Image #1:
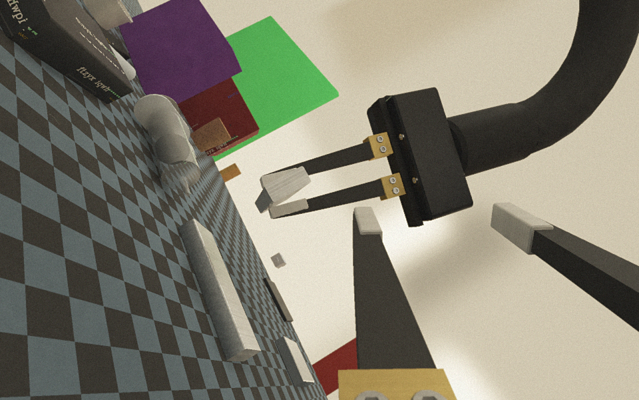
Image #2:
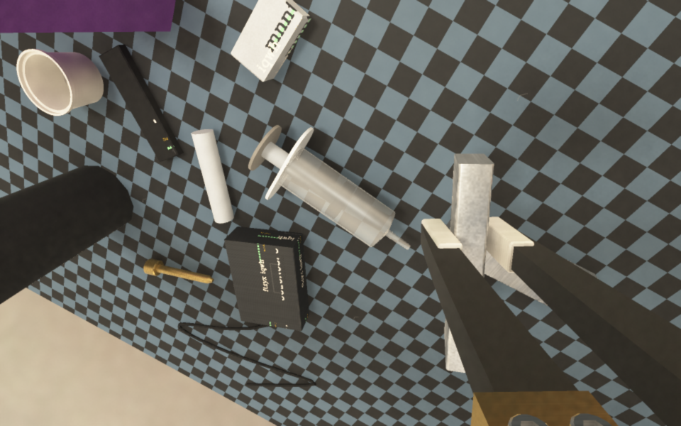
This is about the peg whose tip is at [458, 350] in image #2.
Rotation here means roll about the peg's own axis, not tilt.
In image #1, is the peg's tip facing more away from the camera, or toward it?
toward
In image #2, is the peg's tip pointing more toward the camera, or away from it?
away
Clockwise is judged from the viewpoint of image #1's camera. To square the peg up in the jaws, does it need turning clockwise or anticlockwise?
clockwise
